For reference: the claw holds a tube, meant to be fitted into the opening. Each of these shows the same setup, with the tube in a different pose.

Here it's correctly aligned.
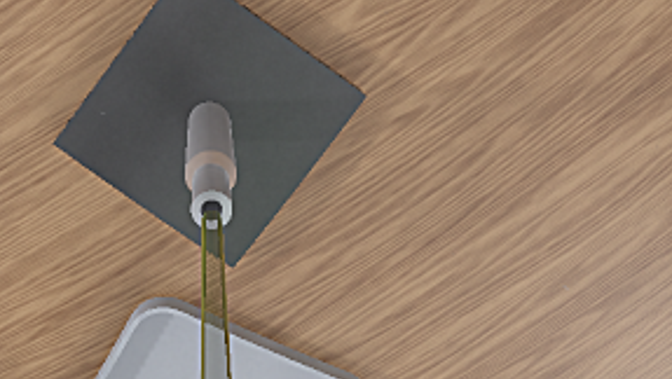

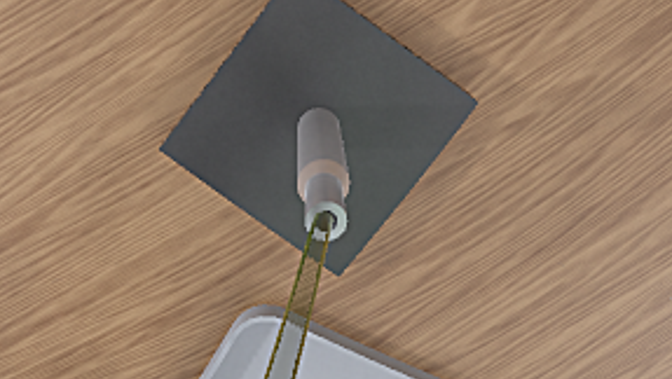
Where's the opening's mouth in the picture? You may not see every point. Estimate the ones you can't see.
[326, 221]

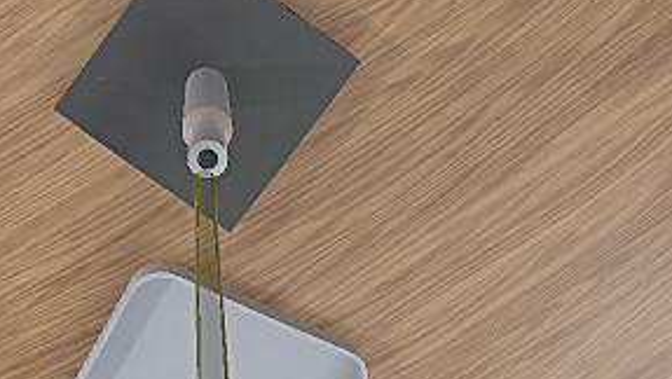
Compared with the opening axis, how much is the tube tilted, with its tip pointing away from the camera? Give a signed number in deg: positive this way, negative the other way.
-4.7
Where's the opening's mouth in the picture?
[207, 159]

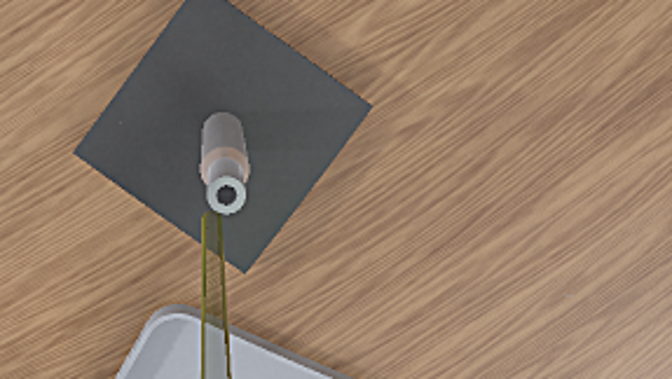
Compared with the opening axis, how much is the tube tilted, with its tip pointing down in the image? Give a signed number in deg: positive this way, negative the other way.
-3.6
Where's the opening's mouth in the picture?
[226, 195]
